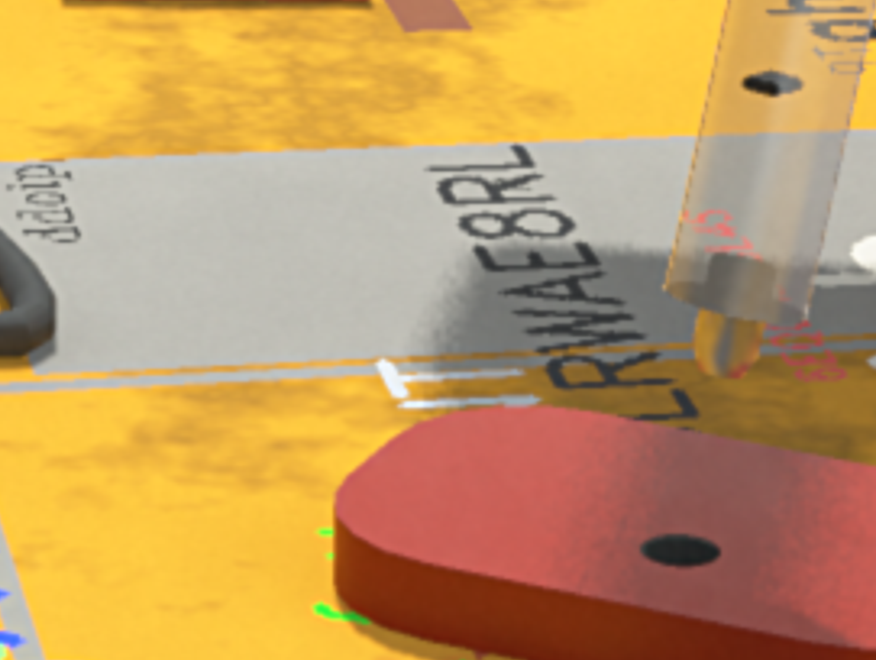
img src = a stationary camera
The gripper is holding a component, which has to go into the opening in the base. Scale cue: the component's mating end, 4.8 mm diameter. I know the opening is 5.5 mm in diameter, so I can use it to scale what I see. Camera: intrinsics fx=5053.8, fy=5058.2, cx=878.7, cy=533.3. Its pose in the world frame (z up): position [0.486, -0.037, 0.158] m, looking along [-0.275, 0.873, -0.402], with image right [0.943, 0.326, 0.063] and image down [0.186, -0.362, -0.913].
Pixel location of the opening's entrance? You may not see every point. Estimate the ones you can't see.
x=680, y=550

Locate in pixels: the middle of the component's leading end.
x=720, y=372

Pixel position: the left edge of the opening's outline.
x=643, y=548

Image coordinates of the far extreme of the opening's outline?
x=681, y=535

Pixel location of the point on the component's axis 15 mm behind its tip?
x=764, y=170

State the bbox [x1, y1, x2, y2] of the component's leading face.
[698, 366, 741, 379]

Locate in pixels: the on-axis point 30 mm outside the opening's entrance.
x=700, y=165

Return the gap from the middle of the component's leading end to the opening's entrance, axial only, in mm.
15.6

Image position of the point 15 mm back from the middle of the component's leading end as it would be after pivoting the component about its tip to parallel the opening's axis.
x=730, y=175

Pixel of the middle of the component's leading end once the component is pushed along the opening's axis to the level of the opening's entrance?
x=709, y=571

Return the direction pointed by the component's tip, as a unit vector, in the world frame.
[-0.09, -0.21, -0.97]

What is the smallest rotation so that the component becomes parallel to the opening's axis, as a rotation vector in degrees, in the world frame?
[12, -5, 0]

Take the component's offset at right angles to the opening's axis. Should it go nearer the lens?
No

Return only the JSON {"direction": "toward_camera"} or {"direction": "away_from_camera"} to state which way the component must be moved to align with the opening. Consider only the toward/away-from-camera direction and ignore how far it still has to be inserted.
{"direction": "away_from_camera"}

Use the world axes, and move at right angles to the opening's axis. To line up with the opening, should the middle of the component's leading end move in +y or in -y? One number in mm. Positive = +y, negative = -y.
2.5

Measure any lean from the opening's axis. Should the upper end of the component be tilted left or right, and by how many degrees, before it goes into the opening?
Left, 9 degrees

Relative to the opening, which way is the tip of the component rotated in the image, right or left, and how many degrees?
Left, 9 degrees

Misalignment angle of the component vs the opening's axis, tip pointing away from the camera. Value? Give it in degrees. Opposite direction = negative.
-10

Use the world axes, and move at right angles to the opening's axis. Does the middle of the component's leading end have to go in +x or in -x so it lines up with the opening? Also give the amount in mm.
3.2 mm -x

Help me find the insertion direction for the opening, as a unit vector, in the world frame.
[0.00, 0.00, -1.00]
